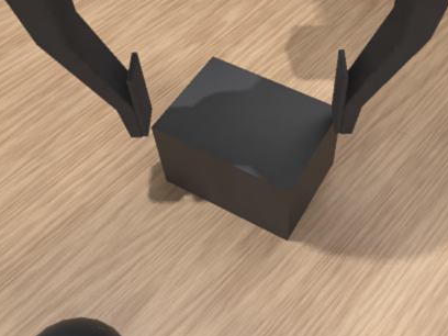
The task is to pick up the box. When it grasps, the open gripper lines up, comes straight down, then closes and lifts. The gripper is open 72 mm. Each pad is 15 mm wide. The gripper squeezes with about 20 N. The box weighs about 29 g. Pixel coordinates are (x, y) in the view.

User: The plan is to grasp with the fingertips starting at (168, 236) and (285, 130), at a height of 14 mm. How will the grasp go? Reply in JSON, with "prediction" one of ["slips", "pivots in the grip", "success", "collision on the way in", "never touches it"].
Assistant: {"prediction": "collision on the way in"}
